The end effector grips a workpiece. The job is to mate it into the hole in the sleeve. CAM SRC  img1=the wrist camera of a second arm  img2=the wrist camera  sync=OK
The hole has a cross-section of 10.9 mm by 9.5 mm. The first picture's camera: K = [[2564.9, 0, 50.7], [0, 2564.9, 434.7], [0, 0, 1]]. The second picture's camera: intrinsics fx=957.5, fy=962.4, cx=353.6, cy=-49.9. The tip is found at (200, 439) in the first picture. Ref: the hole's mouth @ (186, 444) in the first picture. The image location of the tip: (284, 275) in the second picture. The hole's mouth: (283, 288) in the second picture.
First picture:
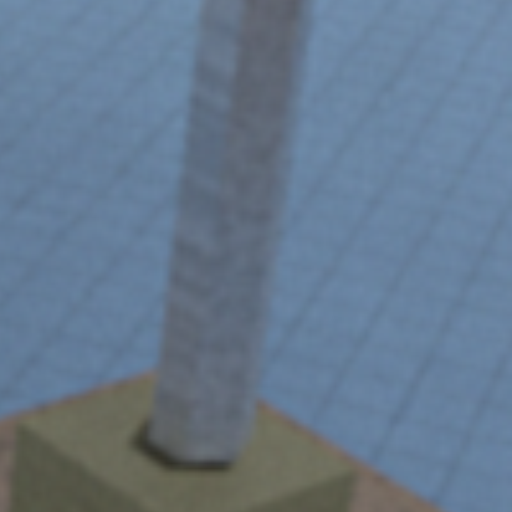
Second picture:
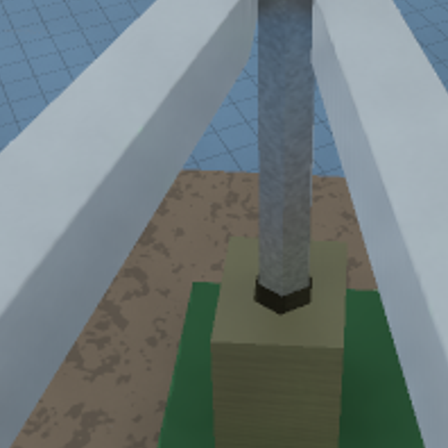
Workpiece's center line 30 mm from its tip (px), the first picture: (241, 125)
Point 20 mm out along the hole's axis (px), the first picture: (212, 241)
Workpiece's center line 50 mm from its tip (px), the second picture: (288, 22)
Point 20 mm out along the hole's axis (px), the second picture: (284, 197)
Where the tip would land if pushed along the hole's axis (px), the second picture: (284, 280)
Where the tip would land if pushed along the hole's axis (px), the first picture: (198, 452)
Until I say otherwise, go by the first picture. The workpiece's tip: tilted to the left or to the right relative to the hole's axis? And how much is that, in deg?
0°
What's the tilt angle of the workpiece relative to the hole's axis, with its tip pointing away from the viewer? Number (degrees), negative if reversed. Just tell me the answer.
0
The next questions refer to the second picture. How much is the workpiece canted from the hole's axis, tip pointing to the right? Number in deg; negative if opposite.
0
